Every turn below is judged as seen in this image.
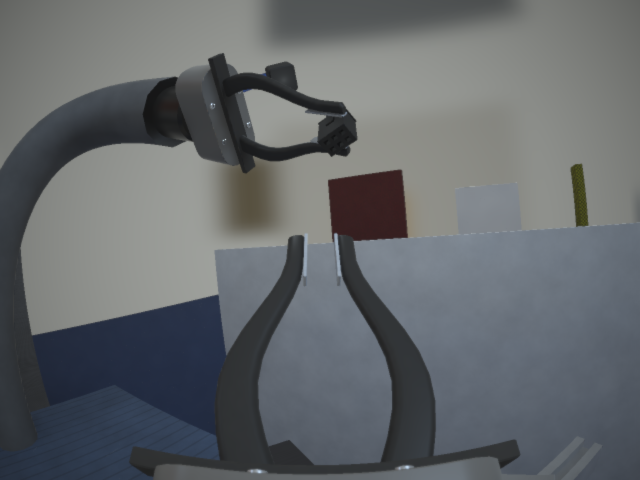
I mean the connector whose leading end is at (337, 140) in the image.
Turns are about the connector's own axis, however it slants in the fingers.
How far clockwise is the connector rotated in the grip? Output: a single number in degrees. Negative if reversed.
-32
